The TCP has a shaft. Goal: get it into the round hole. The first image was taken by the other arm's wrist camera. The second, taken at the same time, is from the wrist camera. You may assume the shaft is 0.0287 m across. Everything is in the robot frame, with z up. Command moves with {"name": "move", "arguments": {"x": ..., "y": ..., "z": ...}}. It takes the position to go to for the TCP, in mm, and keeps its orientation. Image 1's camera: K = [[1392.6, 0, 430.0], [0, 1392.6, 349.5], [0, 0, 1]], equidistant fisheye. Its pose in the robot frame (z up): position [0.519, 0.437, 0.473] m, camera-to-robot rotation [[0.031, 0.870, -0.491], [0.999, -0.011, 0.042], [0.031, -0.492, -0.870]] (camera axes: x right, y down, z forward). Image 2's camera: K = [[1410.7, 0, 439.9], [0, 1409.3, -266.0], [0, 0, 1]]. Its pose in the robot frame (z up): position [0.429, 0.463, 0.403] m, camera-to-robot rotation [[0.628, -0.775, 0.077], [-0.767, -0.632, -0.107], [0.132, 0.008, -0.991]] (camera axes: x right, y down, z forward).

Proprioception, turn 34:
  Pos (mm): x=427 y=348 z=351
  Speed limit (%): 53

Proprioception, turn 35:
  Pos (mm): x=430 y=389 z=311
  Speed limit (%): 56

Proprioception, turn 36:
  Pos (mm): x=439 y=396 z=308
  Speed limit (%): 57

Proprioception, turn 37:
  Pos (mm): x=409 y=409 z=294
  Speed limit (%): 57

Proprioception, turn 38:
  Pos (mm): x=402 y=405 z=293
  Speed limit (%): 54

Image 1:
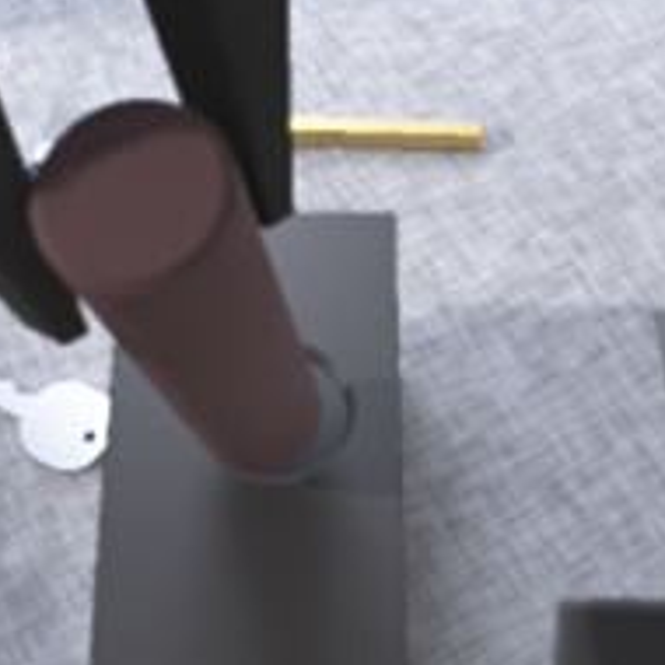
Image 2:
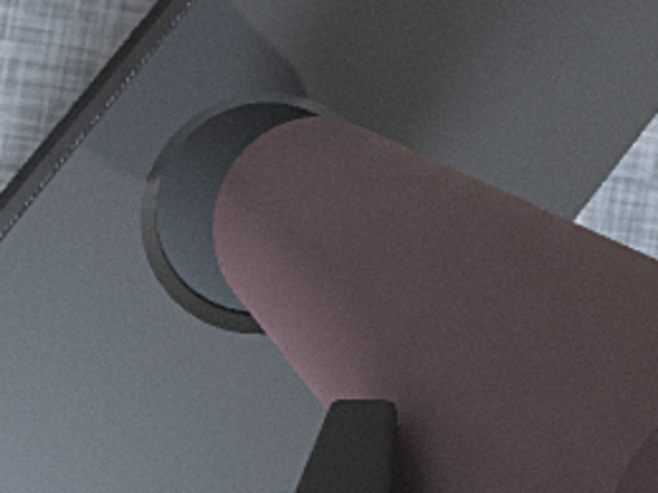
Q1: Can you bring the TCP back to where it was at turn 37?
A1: {"name": "move", "arguments": {"x": 409, "y": 409, "z": 294}}

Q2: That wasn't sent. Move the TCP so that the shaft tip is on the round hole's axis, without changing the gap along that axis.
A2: {"name": "move", "arguments": {"x": 395, "y": 408, "z": 293}}

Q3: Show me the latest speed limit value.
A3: 54%
